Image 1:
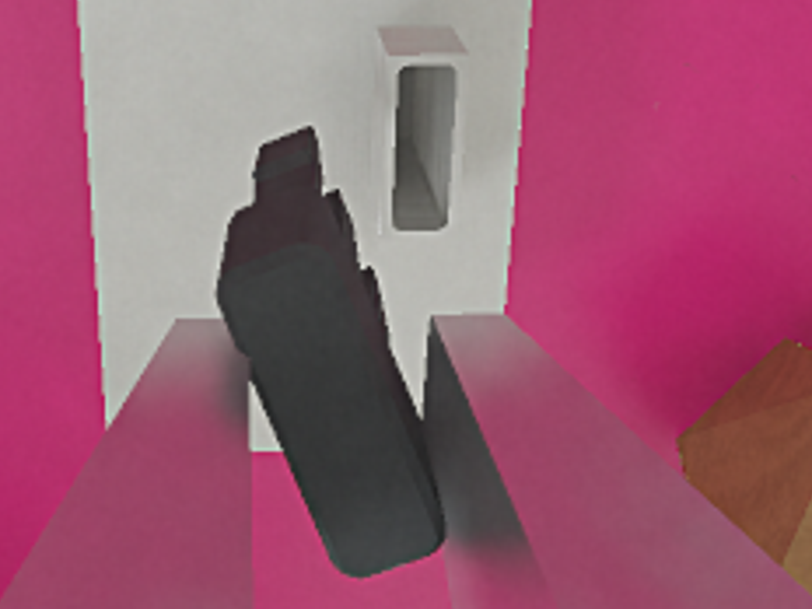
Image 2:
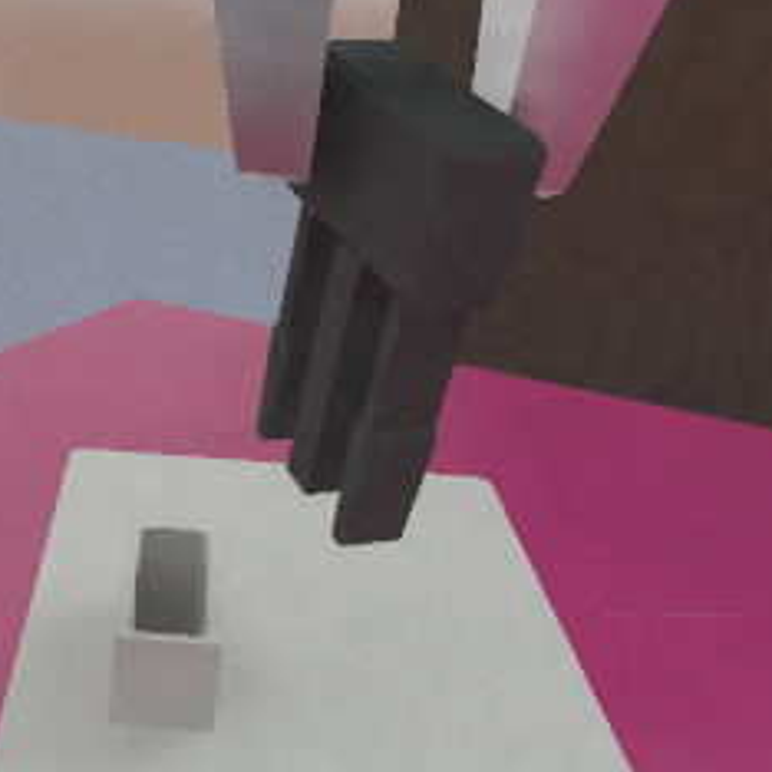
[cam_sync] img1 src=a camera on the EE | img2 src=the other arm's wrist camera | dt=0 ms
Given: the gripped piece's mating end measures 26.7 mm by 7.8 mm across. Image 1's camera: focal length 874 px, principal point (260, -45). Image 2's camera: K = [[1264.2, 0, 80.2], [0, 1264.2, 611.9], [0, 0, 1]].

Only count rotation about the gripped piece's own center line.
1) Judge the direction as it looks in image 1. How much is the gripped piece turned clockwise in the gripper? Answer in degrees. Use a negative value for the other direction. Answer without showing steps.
-22.4
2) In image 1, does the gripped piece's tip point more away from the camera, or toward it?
Away
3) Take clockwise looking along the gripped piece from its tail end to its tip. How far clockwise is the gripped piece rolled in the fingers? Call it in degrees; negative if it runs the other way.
-22.4
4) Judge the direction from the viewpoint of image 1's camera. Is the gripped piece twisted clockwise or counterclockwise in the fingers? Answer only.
Counterclockwise
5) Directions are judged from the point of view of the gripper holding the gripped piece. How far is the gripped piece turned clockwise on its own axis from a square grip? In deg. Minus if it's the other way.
-22.4
